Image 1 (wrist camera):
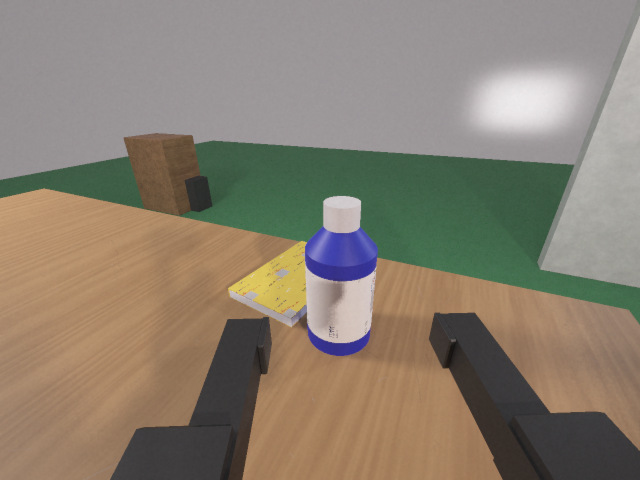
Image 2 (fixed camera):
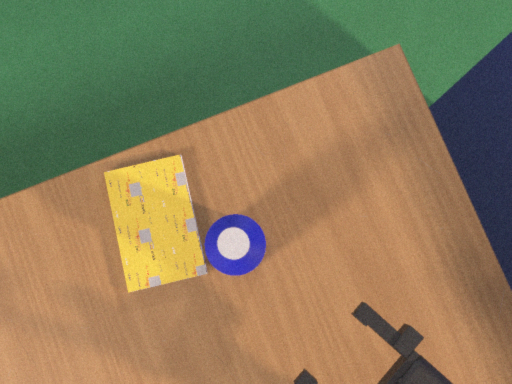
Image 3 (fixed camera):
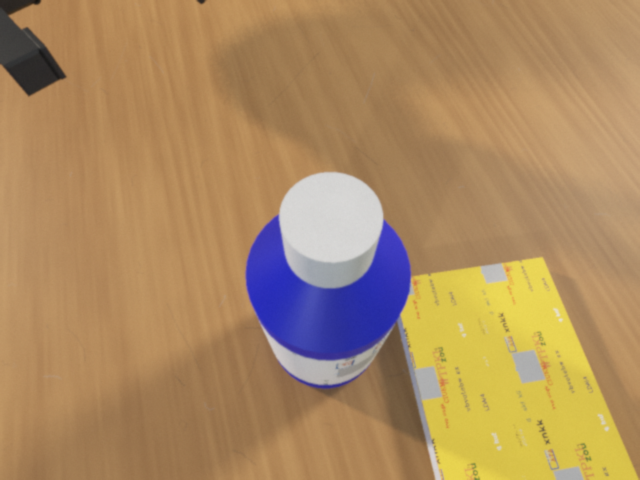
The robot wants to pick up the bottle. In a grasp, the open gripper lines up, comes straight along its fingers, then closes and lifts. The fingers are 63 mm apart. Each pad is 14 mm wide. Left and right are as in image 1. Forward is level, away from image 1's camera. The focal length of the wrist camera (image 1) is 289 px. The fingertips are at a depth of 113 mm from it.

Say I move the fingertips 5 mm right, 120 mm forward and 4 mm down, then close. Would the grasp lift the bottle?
Yes

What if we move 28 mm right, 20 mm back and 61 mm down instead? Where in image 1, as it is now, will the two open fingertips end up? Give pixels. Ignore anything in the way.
(343, 473) and (490, 467)

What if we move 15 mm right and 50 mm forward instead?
(311, 263) and (427, 260)

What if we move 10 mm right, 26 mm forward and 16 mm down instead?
(302, 314) and (428, 311)

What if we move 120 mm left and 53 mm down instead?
(27, 416) and (162, 411)

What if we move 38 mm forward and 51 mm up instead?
(274, 174) and (420, 172)

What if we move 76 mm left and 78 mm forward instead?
(169, 240) and (269, 238)

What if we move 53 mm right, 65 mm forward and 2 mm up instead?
(378, 245) and (484, 243)

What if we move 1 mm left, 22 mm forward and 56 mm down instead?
(284, 378) and (398, 374)
